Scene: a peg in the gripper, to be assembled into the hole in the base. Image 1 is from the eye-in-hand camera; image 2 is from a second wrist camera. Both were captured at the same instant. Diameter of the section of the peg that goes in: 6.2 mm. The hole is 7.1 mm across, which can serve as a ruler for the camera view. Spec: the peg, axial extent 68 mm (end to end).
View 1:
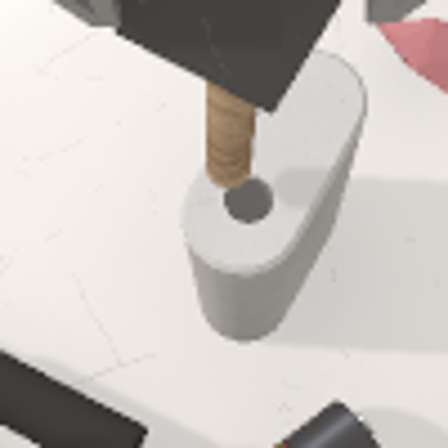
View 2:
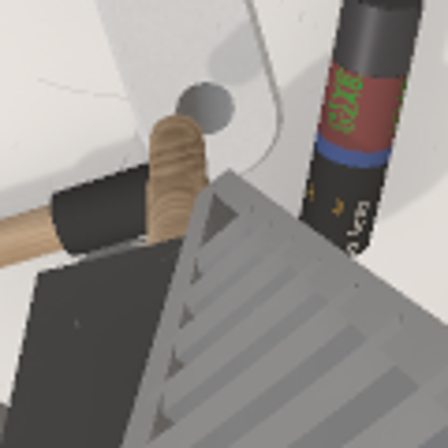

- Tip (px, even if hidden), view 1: (228, 169)
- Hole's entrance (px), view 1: (249, 199)
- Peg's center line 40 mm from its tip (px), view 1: (236, 13)
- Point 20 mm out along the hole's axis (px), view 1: (249, 151)
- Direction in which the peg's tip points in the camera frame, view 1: [-0.03, 0.52, 0.85]
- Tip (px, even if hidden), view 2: (176, 136)
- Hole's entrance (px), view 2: (205, 109)
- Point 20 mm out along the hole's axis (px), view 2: (218, 194)
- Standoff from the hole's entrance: 6.1 mm
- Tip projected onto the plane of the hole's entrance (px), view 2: (174, 112)
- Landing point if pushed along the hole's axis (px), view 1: (228, 183)
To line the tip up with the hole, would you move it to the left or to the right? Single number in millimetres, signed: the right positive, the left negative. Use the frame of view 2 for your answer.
3.7
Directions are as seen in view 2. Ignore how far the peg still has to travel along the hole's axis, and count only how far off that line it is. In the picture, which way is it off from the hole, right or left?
left
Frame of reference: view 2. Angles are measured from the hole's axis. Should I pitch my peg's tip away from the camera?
No.
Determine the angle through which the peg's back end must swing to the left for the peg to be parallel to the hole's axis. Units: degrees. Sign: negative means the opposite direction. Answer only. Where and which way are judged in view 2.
-1
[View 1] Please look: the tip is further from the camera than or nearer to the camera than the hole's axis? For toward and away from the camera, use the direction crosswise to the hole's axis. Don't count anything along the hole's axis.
Further
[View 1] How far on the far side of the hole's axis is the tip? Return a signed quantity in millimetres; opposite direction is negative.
2.4
